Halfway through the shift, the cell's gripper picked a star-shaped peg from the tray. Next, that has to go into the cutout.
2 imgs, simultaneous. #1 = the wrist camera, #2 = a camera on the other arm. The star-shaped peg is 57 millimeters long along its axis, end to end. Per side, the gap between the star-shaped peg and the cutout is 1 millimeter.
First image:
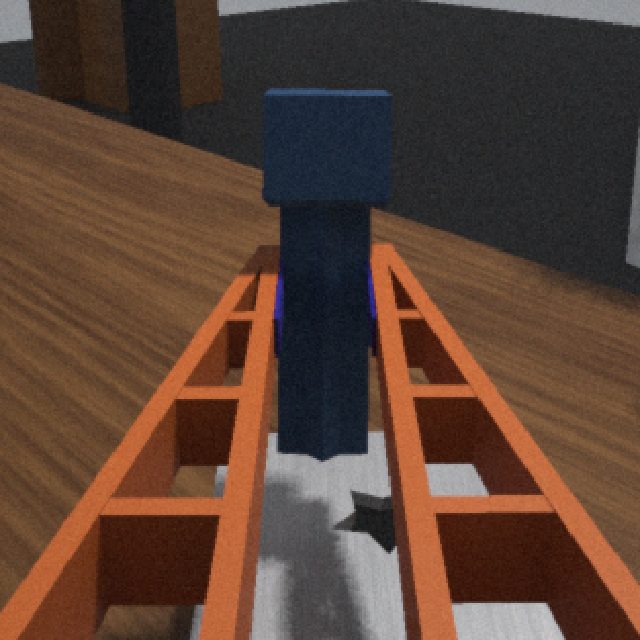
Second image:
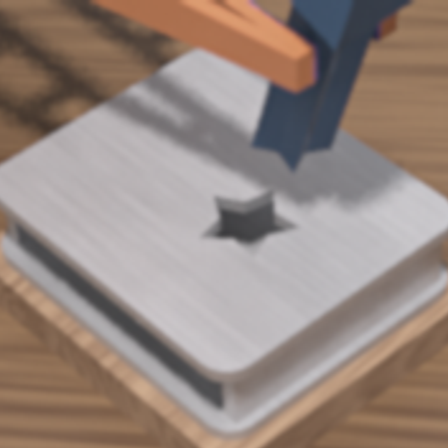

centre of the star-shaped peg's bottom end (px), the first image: (322, 449)
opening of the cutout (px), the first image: (385, 516)
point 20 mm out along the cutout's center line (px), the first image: (386, 410)
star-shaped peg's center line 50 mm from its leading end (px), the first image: (326, 138)
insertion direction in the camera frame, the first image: [0.01, 0.94, 0.34]
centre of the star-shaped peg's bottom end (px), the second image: (289, 136)
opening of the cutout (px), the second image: (247, 221)
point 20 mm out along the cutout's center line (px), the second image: (244, 130)
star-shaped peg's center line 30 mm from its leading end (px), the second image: (326, 21)
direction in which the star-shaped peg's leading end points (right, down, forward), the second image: [-0.13, 0.32, 0.94]
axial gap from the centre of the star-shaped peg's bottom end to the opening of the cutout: 12.9 mm
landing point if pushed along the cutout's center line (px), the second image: (290, 194)
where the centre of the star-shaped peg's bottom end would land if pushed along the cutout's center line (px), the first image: (323, 517)

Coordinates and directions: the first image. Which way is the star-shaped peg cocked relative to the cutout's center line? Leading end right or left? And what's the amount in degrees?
left, 1 degree

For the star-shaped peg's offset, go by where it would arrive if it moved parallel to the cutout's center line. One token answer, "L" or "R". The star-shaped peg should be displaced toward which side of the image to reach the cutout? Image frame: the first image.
R

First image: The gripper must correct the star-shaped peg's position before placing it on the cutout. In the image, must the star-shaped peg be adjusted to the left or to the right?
To the right

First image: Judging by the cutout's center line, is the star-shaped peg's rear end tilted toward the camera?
no

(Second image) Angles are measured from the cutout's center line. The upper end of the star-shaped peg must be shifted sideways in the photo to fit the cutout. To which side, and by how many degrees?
Left, 11°
